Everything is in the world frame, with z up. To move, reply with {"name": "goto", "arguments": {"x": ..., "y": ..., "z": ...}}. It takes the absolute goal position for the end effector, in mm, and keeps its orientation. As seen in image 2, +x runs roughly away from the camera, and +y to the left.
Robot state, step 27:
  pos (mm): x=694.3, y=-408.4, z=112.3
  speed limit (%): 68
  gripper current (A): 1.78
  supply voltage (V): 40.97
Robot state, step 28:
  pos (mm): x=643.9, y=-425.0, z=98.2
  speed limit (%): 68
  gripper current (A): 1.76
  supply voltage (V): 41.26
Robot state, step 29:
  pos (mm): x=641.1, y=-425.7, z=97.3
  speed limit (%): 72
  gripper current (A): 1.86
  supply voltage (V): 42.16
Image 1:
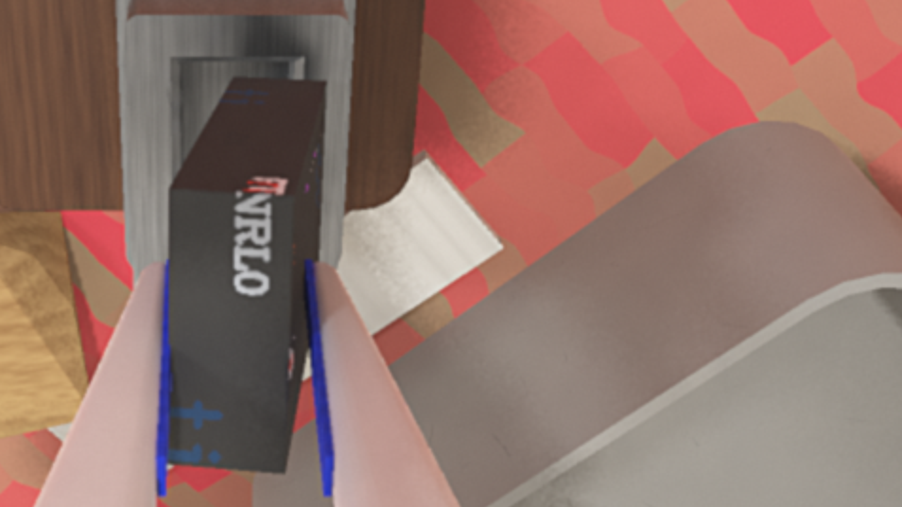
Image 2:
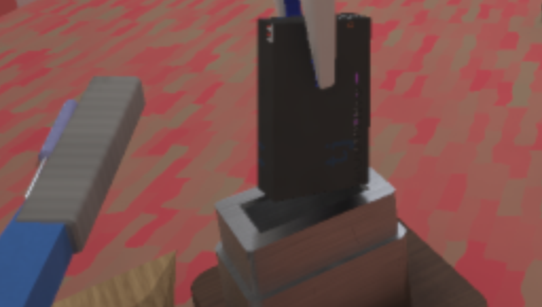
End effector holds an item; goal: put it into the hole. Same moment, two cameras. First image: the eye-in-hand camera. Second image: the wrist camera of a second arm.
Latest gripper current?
1.86 A
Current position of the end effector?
x=641.1, y=-425.7, z=97.3
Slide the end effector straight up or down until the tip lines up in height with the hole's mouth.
{"name": "goto", "arguments": {"x": 641.1, "y": -425.7, "z": 91.7}}
